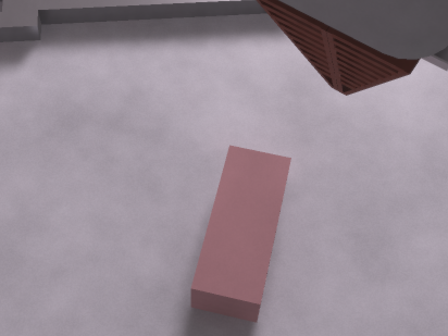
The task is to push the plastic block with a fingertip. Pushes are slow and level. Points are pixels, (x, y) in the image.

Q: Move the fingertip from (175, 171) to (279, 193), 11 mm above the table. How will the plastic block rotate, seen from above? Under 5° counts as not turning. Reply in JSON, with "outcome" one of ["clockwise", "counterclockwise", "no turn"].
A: {"outcome": "clockwise"}
